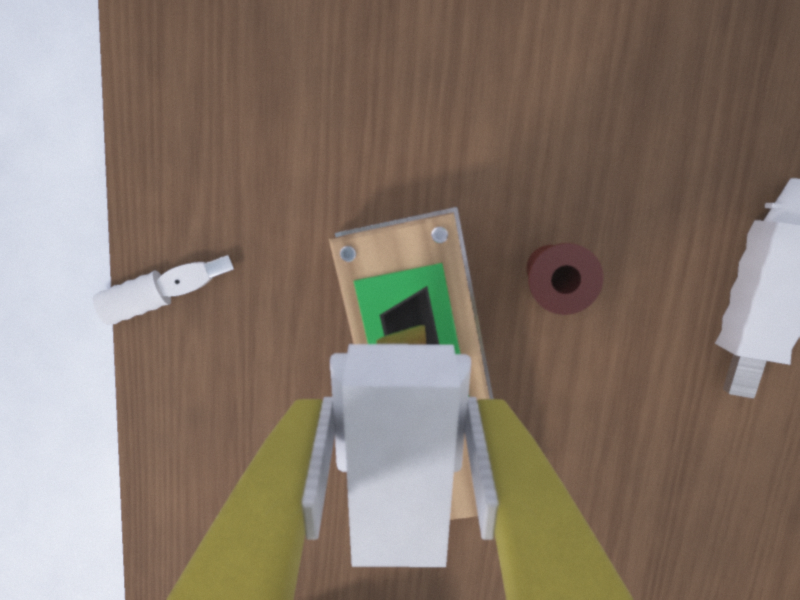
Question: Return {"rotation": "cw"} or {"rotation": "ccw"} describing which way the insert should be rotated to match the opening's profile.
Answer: {"rotation": "ccw"}
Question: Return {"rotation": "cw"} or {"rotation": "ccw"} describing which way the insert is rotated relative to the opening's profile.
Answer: {"rotation": "cw"}
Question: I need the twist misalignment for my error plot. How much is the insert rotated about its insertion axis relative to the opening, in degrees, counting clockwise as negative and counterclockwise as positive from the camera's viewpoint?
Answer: -13.5°
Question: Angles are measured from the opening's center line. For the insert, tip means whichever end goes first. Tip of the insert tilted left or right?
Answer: Left
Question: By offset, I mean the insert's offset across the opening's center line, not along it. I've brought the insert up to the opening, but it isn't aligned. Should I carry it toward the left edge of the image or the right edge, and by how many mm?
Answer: The right edge, 2.4 mm
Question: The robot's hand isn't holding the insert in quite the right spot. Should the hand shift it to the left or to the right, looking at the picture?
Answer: It should shift it to the right.
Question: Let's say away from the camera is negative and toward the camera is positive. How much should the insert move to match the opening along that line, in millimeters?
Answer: +0.9 mm
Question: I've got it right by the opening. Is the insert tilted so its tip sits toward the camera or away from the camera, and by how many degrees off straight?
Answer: Tip toward the camera, 14.2°
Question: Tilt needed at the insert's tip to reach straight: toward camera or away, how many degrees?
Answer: Away, 14.2°
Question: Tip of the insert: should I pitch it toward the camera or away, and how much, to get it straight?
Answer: Away, 14.2°
